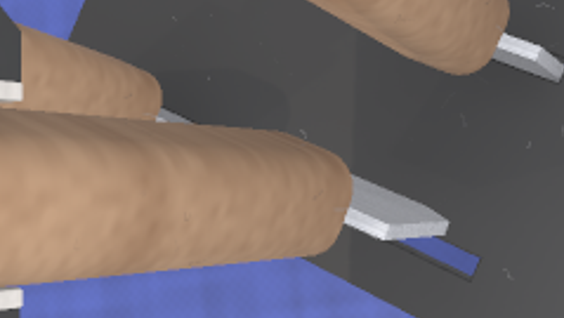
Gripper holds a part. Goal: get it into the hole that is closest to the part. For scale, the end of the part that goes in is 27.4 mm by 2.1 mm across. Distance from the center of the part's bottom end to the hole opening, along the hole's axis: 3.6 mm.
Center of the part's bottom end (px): (384,192)
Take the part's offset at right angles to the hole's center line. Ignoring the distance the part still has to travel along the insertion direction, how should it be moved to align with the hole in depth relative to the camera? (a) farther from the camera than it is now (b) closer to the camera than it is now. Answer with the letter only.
b
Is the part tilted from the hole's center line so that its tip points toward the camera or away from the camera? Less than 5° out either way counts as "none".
none
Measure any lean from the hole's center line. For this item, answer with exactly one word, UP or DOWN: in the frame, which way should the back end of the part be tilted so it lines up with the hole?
UP
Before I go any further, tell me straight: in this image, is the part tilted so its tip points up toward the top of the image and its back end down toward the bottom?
Yes
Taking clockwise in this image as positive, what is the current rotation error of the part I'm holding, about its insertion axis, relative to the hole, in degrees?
-2°
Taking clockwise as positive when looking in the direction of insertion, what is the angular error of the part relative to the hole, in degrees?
-2°
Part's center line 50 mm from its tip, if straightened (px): (242,151)
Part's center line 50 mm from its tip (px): (225,193)
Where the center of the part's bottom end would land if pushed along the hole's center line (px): (392,194)
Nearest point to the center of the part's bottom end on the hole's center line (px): (382,227)
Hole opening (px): (390,228)
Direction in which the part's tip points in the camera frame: [0.58, 0.08, 0.81]
